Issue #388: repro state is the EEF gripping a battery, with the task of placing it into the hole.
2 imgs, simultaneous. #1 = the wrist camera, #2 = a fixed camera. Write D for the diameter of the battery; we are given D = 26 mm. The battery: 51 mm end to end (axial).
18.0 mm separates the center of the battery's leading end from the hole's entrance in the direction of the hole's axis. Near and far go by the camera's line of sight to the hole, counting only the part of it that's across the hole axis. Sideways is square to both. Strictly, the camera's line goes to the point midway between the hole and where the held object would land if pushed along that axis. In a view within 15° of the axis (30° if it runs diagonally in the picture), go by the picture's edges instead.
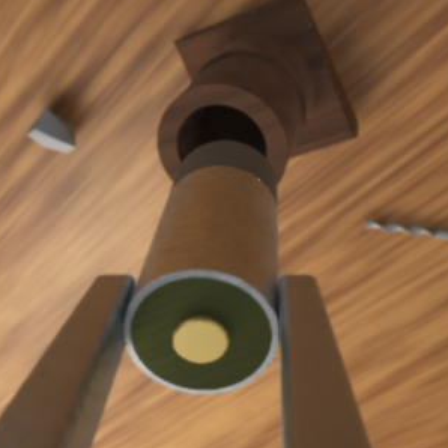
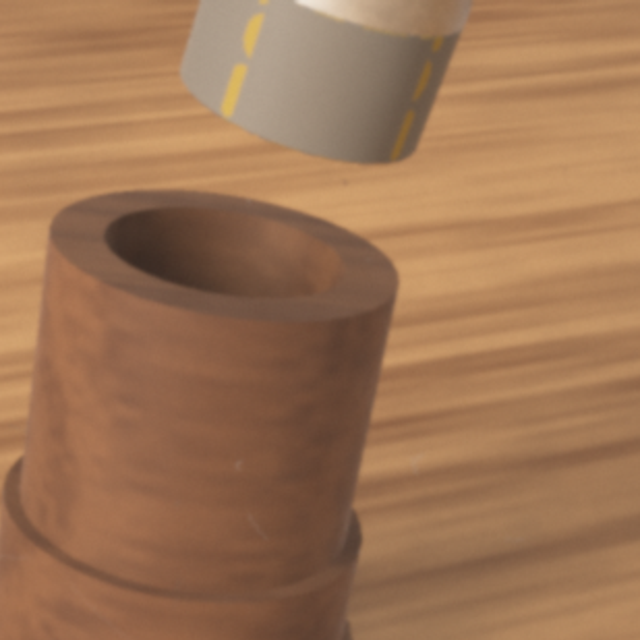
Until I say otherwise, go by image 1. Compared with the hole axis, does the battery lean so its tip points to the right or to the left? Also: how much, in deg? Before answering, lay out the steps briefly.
Tip at (226, 186)
50 mm back along its center line: (201, 336)
If it were straight, that would be at (151, 328)
The difference has a component of 46.8 px to the right
At about 6.04 px/mm, that's 46.8 / 6.04 = 7.7 mm
Its tail end leans asin(7.7 / 50) = 9° that way, so its tip points to the left
Final answer: 9° left
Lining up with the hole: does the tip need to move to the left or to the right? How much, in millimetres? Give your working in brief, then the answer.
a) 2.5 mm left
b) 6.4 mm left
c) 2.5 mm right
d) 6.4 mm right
Tip at (226, 186), hole at (221, 148)
Gap along the axis ≈ 18.0 mm
Pushed straight in, it lands at (241, 156)
Its miss has a component of 22.1 px to the right
Scale that way ≈ 3.45 px/mm
Offset = 22.1 / 3.45 = 6.4 mm
Final answer: b
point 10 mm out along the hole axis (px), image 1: (211, 163)
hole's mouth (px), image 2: (225, 250)
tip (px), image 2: (298, 108)
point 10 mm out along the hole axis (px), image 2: (239, 163)
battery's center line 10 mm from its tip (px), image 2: (329, 18)
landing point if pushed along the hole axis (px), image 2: (270, 270)
